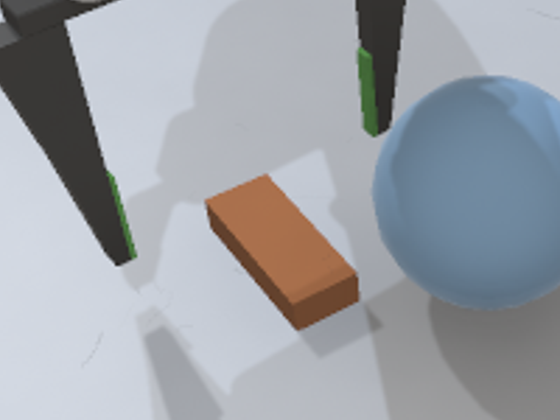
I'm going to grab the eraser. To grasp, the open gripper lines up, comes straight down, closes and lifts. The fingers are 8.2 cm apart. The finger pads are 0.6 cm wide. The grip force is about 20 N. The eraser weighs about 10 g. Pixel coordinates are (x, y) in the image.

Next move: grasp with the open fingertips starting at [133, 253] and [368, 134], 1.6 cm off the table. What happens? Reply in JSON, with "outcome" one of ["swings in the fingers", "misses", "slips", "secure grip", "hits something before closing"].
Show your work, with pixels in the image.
Way in: clear.
Between the pads: nothing. They close 0.5 cm short of it.
Answer: {"outcome": "misses"}
